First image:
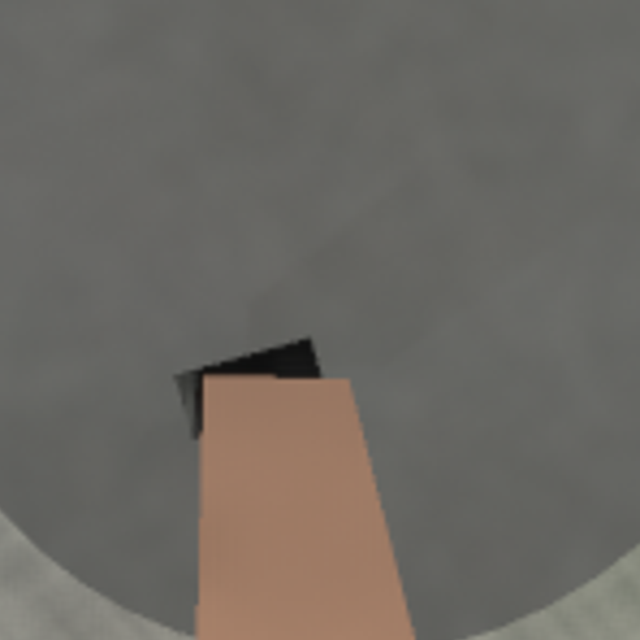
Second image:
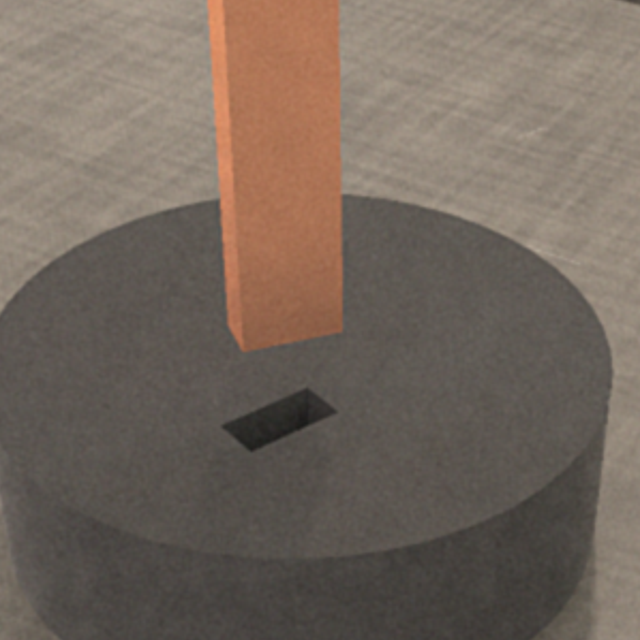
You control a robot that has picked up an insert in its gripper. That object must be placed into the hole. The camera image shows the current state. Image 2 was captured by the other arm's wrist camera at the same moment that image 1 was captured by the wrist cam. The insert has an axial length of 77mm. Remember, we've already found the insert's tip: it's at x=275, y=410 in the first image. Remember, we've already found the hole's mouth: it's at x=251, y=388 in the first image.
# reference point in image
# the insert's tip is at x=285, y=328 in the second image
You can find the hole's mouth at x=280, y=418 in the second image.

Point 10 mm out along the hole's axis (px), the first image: x=253, y=417
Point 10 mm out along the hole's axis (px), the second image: x=277, y=363
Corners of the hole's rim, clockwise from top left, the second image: x=220, y=425, x=307, y=387, x=339, y=412, x=251, y=452
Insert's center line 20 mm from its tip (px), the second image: x=281, y=205
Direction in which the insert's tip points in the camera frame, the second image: [-0.07, 0.77, 0.63]
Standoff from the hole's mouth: 14 mm
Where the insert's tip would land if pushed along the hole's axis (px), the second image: x=288, y=407
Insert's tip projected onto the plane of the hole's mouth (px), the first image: x=270, y=369
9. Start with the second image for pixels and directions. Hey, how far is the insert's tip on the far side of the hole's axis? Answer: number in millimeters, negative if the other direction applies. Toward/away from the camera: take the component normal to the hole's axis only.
3
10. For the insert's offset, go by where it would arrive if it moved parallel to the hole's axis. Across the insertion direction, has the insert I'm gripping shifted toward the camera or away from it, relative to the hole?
It has shifted away from the camera.
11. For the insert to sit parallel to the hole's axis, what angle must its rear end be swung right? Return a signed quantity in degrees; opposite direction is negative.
0
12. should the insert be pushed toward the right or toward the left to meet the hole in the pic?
toward the left
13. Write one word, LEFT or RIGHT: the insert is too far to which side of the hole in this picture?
RIGHT
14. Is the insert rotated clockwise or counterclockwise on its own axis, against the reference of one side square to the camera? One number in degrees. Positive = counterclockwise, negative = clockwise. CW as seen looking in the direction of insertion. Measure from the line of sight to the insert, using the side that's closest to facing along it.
17
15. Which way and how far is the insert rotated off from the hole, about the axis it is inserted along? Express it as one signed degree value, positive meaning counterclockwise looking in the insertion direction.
-17°
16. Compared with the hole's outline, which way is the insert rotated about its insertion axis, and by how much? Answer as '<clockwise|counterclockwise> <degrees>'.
clockwise 17
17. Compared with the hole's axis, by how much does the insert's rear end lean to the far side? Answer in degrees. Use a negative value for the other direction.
0
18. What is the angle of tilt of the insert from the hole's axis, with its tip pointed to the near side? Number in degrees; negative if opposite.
0
